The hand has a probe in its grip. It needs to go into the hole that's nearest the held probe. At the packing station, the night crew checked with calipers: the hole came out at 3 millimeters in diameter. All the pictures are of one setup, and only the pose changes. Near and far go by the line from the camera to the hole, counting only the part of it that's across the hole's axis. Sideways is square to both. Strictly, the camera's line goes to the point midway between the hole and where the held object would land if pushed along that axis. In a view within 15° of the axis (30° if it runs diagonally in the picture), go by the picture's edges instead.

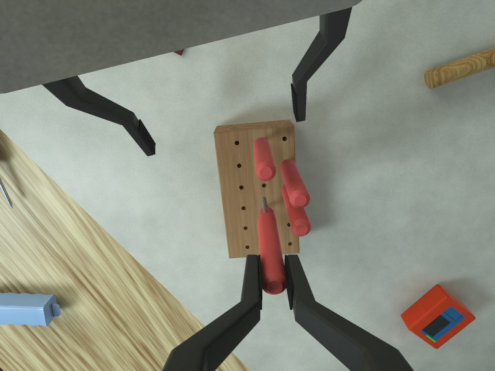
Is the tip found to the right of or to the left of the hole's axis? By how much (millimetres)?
left, 1 mm

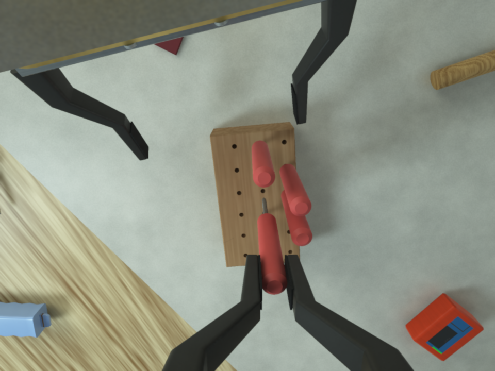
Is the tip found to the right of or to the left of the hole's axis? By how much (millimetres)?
0 mm

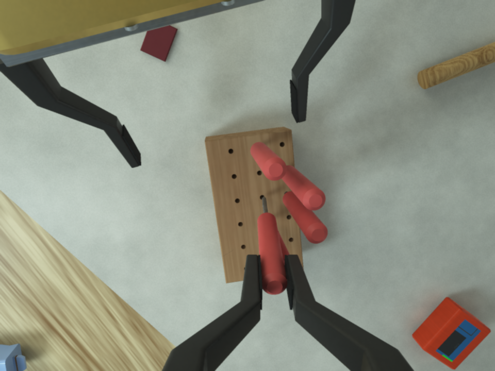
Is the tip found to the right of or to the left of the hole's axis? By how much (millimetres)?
right, 1 mm
